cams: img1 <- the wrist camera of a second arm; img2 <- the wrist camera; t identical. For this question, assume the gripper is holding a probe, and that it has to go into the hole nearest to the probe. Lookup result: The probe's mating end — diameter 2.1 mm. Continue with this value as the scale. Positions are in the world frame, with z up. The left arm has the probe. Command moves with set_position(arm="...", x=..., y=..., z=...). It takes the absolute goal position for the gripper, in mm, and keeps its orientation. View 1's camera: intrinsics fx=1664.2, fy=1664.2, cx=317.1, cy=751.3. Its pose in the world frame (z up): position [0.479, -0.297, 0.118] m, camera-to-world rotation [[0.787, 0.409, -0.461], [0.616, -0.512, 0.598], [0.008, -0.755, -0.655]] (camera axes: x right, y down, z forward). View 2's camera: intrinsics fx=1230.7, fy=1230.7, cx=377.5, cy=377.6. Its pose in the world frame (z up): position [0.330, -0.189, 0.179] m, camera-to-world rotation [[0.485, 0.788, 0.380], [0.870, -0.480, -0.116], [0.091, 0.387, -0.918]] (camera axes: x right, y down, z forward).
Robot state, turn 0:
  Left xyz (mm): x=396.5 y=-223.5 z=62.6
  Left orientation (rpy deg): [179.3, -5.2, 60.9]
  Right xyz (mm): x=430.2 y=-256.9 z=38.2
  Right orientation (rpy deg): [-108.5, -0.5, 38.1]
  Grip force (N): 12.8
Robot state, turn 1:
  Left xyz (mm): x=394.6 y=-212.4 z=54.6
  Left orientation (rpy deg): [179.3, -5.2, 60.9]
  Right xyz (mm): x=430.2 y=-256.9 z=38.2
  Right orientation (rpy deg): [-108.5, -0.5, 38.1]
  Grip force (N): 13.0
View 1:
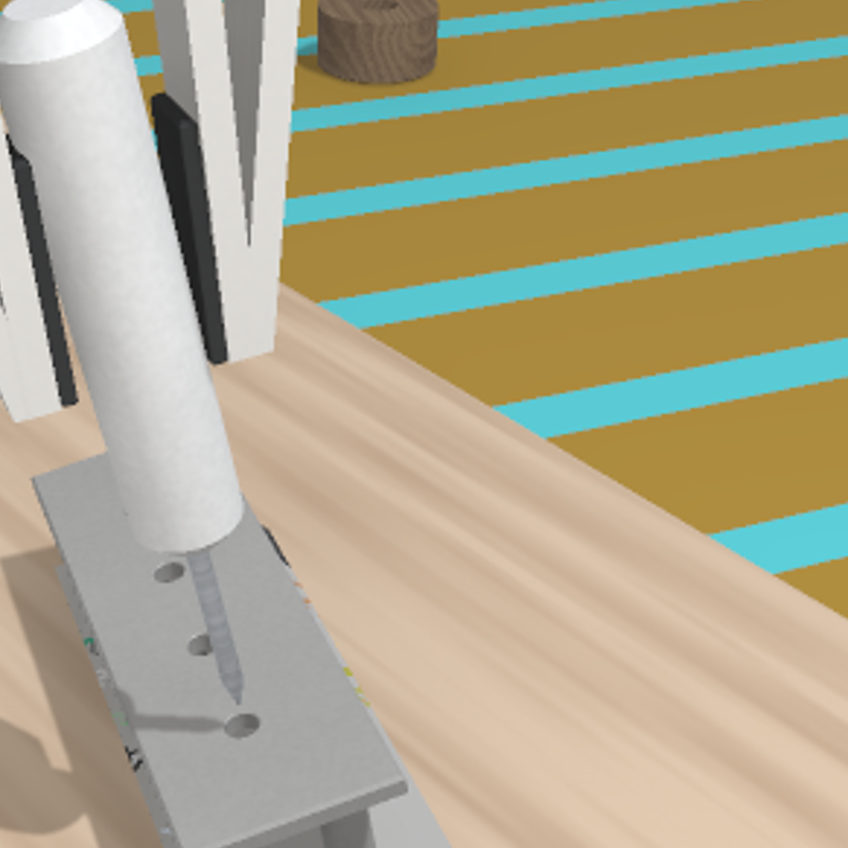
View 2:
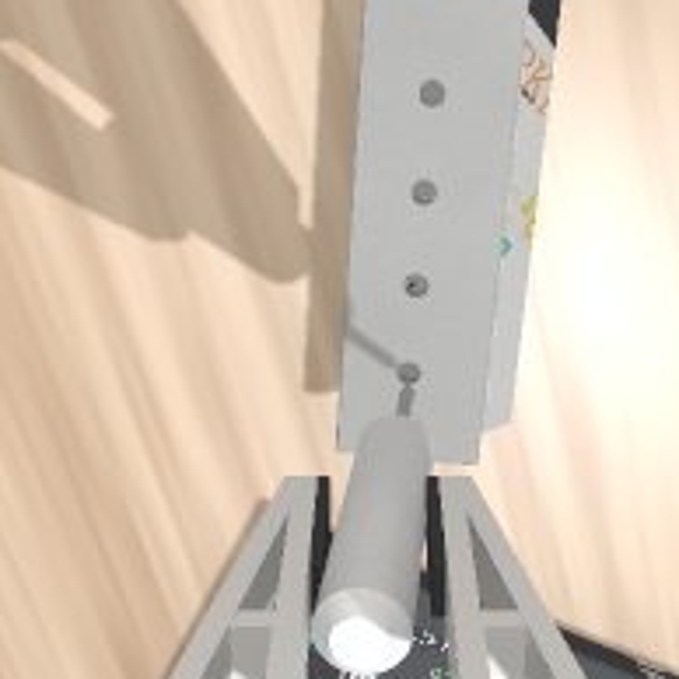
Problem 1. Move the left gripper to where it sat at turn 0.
set_position(arm="left", x=396.5, y=-223.5, z=62.6)

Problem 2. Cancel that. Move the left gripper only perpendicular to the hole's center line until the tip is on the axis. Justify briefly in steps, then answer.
Now at x=394.6 y=-212.4 z=54.6
Move by x=-0.5 y=0.1 z=0.0
x: 394.6 - 0.5 = 394.1
y: -212.4 + 0.1 = -212.3
z: 54.6 + 0.0 = 54.6
Answer: set_position(arm="left", x=394.1, y=-212.3, z=54.6)
